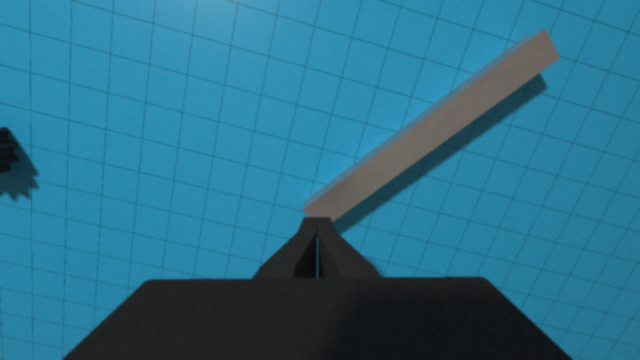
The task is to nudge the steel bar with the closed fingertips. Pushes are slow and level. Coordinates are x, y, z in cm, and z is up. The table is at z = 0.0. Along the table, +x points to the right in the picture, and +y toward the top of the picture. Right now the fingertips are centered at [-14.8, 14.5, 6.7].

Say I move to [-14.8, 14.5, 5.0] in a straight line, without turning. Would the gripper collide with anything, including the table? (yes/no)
no
